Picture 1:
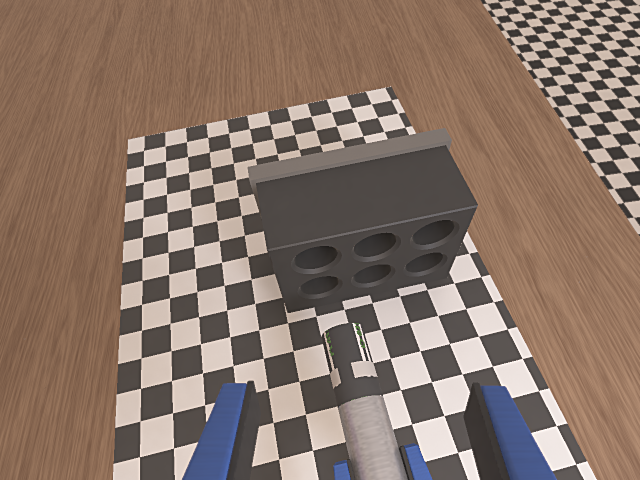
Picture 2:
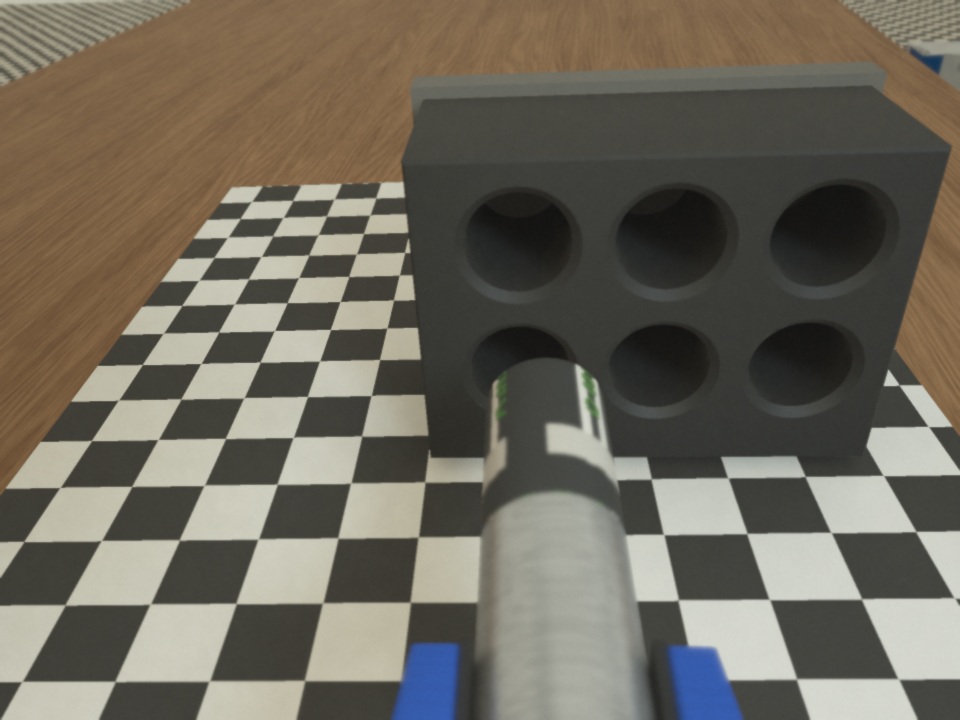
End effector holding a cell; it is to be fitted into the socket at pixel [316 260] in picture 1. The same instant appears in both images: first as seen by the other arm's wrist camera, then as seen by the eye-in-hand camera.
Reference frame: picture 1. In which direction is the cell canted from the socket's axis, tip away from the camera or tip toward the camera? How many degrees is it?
Away, 0.7 degrees

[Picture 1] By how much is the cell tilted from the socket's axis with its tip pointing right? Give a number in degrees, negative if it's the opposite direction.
-0.7

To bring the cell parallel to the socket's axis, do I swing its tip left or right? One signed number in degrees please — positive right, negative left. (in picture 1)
0.7

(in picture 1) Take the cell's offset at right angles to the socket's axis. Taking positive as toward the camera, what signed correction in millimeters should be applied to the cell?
+15.3 mm

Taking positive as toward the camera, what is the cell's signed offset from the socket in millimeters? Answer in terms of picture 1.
-15.3 mm
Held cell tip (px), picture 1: (341, 331)
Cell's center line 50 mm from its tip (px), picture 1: (370, 440)
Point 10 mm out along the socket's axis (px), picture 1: (320, 277)
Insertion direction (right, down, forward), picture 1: [-0.21, -0.81, 0.54]
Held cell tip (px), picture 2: (544, 405)
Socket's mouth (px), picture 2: (517, 247)
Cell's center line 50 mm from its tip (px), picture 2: (558, 637)
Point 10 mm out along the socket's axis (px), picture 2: (517, 270)
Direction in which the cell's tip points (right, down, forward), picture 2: [0.03, -0.54, 0.84]
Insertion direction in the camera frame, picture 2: [0.04, -0.55, 0.83]
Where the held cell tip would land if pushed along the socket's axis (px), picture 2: (541, 311)
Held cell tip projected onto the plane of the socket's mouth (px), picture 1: (327, 272)
